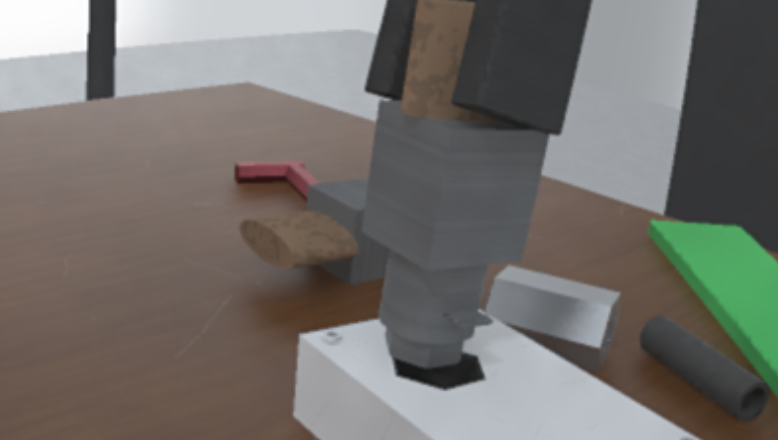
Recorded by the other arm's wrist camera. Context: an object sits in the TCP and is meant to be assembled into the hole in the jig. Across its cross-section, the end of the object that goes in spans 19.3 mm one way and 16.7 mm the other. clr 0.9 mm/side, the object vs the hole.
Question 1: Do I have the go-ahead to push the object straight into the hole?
No. Swing the object's tail end 3 degrees left and 3 degrees towards the camera, pivoting on its lower end. Move the object 0.0042 m right and 0.0046 m towards the camera. Then guide it straight in.
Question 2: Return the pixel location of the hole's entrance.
(437, 365)
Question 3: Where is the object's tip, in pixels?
(421, 351)
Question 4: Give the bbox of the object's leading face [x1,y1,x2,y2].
[386, 336, 456, 367]
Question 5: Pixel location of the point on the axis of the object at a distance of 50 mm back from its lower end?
(460, 142)
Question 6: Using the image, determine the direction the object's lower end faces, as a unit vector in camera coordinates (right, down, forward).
[-0.14, 0.95, 0.27]
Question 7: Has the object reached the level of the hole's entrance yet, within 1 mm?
yes
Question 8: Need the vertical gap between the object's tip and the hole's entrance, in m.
0.0008 m
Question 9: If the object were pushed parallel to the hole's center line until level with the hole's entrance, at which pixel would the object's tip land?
(421, 354)
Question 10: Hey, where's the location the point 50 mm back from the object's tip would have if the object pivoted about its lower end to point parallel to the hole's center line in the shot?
(445, 142)
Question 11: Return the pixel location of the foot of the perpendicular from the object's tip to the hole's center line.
(438, 362)
